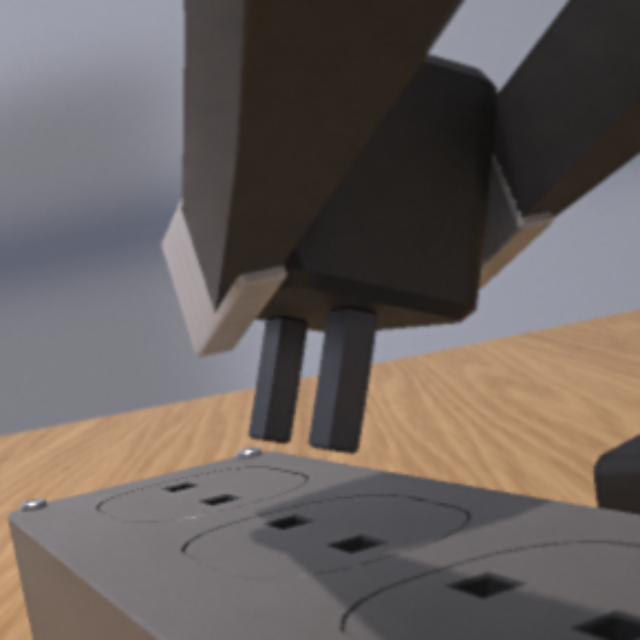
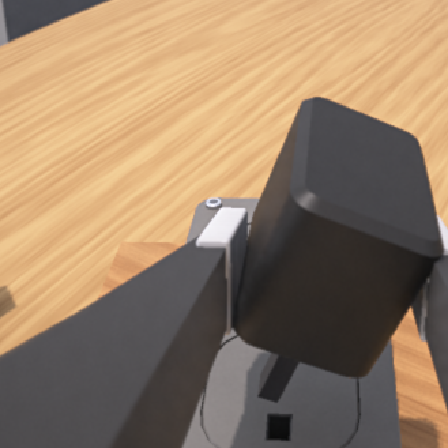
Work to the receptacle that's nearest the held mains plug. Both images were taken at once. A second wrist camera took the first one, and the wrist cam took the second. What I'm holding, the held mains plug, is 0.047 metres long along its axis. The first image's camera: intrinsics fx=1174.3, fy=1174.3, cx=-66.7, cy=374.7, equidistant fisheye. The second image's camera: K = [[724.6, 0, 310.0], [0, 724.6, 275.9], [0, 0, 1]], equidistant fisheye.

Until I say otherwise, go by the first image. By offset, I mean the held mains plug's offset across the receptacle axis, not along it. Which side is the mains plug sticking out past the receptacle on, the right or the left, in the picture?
left

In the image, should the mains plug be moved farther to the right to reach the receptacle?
Yes

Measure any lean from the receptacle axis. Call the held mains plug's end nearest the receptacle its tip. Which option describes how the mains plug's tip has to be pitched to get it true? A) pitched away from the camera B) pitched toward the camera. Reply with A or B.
A

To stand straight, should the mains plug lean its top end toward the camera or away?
toward

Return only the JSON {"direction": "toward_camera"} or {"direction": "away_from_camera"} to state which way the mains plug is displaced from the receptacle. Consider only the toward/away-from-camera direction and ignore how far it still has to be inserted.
{"direction": "toward_camera"}

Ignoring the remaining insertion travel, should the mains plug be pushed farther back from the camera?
Yes.

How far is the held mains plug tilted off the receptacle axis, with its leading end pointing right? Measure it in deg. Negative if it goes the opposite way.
-20

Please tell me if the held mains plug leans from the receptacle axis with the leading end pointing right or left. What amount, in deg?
left, 20°
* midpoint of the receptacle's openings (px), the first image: (321, 532)
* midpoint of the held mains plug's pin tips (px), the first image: (298, 446)
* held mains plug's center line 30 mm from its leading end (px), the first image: (330, 214)
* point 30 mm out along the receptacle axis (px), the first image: (278, 304)
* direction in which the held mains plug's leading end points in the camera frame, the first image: [-0.16, 0.99, -0.01]
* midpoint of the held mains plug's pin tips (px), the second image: (272, 352)
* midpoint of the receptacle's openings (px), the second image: (281, 389)
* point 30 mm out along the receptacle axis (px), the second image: (279, 276)
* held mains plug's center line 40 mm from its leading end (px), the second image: (352, 193)
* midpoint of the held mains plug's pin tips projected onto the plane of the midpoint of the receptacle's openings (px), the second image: (273, 394)
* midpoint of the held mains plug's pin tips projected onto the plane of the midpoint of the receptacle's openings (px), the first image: (314, 537)

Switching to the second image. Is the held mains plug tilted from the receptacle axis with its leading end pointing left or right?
left

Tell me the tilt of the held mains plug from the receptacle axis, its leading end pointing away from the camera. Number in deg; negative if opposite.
1
